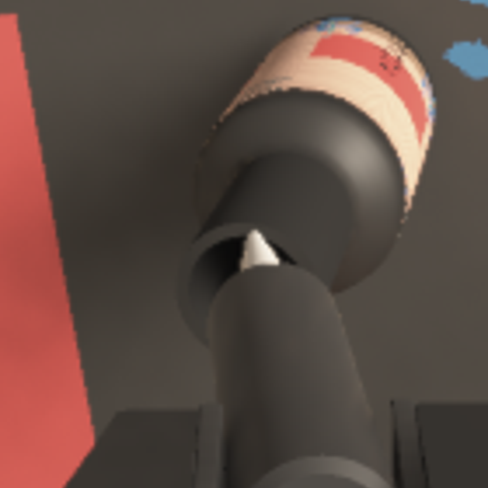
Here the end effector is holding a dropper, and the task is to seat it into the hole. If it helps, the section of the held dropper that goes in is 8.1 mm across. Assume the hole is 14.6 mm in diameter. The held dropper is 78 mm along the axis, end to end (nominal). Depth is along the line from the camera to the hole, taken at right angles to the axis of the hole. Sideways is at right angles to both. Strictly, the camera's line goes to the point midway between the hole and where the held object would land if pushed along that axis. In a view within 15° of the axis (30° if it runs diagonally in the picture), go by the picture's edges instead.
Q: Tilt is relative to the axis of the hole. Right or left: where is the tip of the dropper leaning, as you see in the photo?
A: left
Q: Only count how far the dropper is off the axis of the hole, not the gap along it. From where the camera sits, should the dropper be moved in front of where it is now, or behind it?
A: behind
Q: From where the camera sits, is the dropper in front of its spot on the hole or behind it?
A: in front
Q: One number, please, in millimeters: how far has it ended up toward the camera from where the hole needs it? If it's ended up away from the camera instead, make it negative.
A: +8 mm
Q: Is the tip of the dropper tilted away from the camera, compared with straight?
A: Yes
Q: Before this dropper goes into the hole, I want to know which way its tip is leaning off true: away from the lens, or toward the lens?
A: Away from the lens
